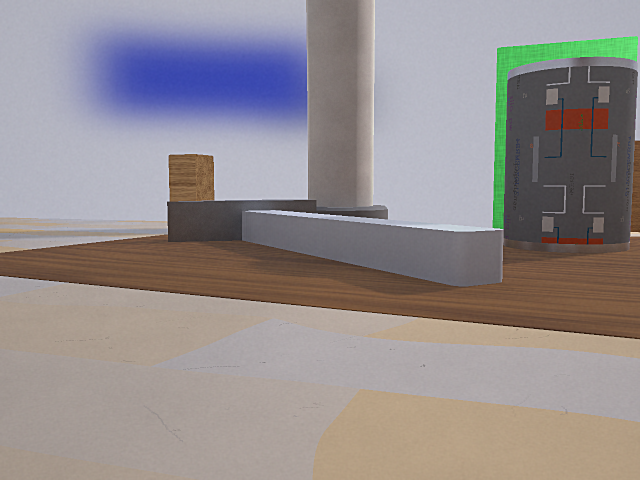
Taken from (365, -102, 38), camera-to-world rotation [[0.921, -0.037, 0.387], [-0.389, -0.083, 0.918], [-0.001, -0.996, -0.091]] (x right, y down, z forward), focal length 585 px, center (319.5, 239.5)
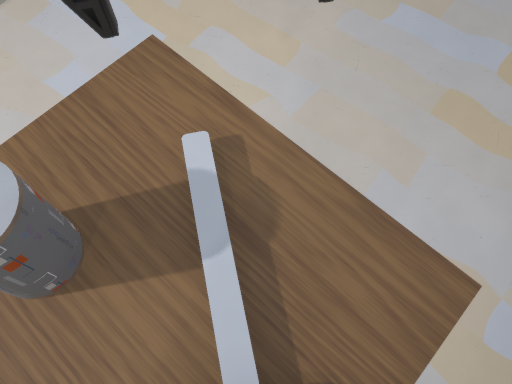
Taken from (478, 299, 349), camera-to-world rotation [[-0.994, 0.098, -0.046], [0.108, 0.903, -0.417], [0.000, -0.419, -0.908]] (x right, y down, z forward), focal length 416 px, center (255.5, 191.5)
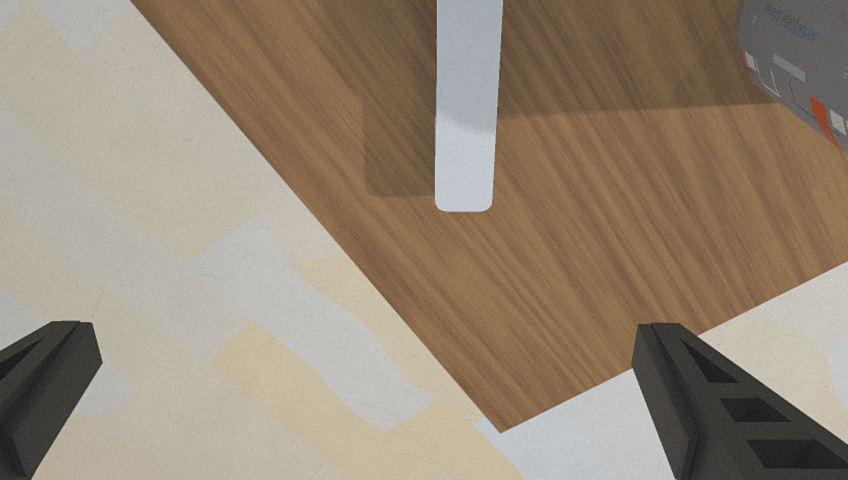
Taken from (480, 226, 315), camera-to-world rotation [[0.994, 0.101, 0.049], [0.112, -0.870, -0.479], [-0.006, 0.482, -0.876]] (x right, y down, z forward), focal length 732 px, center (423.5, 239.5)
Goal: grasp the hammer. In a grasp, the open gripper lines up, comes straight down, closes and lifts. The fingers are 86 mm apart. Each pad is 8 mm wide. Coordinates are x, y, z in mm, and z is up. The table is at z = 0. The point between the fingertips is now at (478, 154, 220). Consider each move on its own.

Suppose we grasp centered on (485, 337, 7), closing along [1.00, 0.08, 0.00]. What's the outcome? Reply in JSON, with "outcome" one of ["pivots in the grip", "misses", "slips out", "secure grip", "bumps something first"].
{"outcome": "bumps something first"}

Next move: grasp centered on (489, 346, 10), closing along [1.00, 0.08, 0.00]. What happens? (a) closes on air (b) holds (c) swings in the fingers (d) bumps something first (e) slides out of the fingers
a
